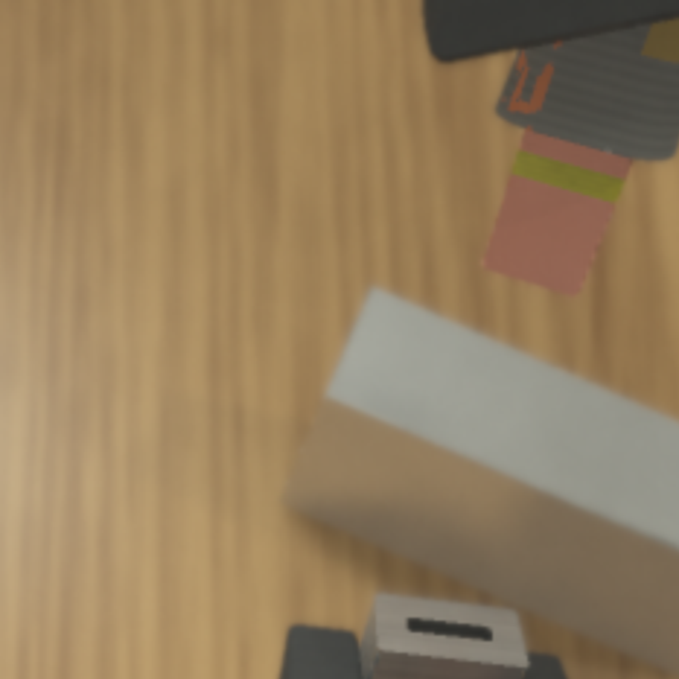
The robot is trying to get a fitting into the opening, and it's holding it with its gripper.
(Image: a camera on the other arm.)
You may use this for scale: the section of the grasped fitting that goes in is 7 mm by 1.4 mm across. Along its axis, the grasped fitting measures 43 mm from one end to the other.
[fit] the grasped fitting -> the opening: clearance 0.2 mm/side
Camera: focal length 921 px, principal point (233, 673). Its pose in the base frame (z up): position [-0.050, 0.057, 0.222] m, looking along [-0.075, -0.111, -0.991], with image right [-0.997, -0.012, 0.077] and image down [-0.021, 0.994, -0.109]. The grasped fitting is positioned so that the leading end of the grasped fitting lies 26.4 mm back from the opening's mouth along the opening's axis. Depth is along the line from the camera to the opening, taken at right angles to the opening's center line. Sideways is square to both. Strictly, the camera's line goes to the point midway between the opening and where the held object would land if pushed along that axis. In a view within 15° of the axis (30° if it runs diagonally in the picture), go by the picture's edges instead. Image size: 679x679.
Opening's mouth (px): (449, 629)
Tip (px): (530, 279)
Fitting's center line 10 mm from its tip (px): (586, 123)
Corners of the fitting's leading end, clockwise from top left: (485, 260), (581, 290), (577, 298), (480, 268)
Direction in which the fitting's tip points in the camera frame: [-0.10, 0.64, 0.76]
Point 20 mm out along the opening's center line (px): (530, 424)
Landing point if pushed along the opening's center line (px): (431, 564)
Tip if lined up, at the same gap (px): (564, 337)
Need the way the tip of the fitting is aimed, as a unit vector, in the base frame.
[0.03, 0.56, -0.83]
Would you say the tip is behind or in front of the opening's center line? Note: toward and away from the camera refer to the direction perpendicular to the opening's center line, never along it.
Behind
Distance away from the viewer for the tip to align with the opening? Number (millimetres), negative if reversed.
-7.5
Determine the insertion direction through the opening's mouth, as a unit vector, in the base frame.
[0.04, 0.59, -0.81]
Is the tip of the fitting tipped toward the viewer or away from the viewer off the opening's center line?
Away
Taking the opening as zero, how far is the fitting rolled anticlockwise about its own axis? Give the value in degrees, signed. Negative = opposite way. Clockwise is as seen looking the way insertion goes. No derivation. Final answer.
-22
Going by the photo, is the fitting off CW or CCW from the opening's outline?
It's off 22° CW.
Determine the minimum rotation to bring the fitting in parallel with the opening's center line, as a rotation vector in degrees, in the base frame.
[2, 0, 0]
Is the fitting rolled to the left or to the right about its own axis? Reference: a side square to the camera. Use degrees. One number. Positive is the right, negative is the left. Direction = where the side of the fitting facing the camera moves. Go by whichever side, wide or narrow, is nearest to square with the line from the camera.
-5
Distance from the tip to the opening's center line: 8.3 mm
